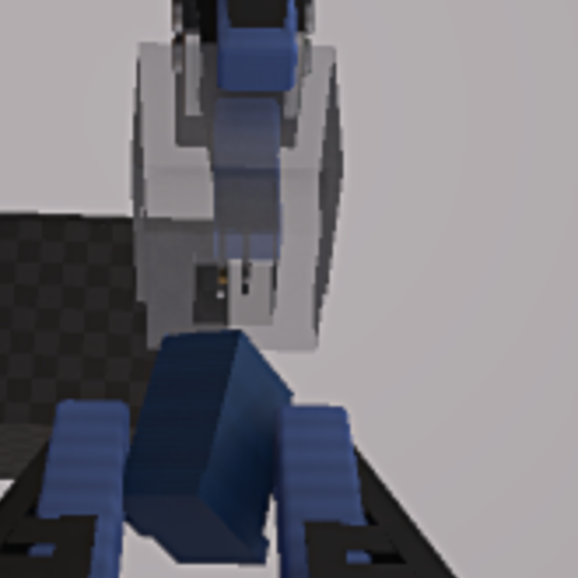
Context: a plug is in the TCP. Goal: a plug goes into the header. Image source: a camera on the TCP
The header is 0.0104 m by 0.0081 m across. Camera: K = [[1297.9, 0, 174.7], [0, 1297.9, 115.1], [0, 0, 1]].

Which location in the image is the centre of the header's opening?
[234, 295]
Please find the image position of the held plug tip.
[229, 361]
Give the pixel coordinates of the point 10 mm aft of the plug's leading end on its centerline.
[202, 471]
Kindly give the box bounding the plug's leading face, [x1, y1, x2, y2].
[163, 326, 294, 394]
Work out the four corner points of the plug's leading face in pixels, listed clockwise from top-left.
[163, 332], [242, 326], [294, 390], [217, 394]
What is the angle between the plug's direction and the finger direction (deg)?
30 degrees
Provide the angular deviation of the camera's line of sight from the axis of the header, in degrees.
55 degrees
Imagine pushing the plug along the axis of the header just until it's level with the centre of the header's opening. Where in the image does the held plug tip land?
[229, 214]
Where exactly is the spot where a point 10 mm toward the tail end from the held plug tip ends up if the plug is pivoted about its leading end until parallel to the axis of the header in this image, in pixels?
[229, 472]
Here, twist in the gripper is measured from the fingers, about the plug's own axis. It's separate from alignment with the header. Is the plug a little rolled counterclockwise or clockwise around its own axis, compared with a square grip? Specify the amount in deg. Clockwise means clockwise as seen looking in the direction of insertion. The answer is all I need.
Counterclockwise, 29 degrees
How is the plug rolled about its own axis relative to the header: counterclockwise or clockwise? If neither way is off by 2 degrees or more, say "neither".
Counterclockwise
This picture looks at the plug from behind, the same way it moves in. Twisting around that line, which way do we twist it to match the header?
Clockwise.
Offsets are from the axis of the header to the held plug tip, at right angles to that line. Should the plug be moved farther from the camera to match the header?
Yes
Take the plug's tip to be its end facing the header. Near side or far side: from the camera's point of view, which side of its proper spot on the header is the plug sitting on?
Near side
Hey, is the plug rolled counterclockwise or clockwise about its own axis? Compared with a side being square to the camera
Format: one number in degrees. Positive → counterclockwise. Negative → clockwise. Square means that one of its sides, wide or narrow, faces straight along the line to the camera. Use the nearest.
35
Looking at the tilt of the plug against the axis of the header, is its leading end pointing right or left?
Right
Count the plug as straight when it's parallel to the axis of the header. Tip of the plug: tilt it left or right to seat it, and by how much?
Left by 13°
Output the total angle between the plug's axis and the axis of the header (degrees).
13 degrees
